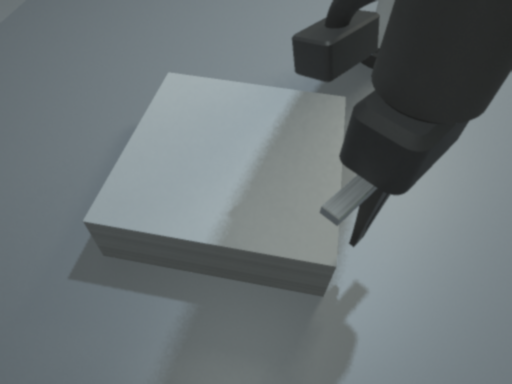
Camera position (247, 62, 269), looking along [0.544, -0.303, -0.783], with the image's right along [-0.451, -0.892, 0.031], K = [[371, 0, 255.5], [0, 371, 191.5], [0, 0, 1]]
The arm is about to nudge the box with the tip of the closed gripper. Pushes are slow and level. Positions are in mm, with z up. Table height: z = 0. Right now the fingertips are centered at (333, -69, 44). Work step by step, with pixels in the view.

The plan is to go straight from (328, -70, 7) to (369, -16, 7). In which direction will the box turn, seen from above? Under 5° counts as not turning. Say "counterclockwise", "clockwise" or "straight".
Center of mass: (235, 169)
Path: (348, 270) to (262, 255)
Looking along the push, its line passes 69 mm left of the center of mass.
Pushing on the left turns it clockwise.
Answer: clockwise
